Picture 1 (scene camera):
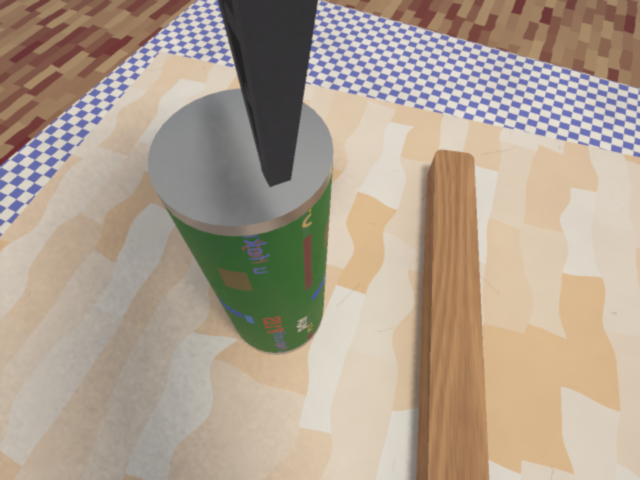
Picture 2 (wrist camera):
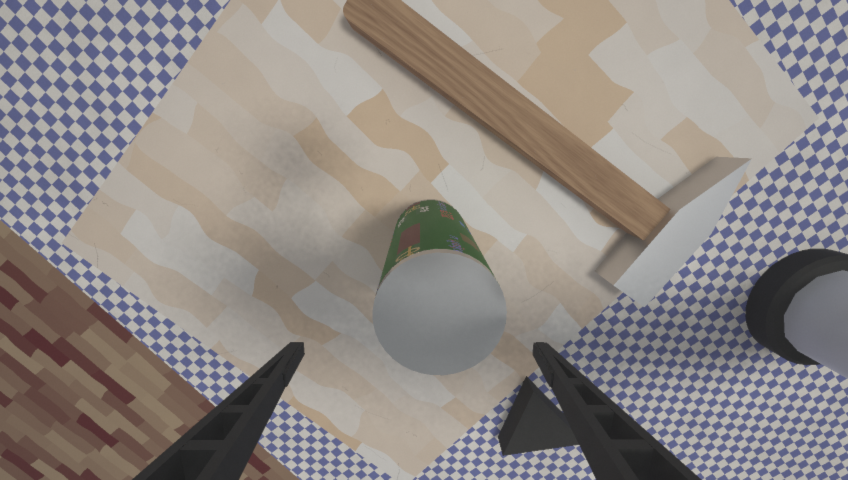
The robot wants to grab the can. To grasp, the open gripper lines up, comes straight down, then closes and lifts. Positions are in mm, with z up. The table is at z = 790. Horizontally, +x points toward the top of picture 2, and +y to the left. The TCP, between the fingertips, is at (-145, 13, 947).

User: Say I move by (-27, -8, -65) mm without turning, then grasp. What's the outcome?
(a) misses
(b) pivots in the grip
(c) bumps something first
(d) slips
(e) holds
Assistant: d
